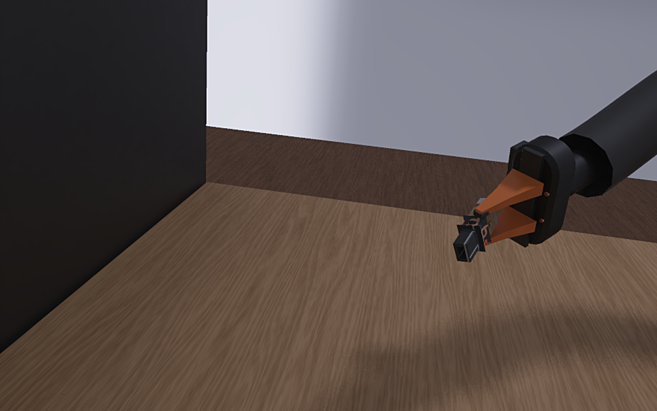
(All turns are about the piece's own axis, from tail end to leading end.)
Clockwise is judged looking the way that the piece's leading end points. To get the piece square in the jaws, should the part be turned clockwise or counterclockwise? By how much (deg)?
17 degrees counterclockwise
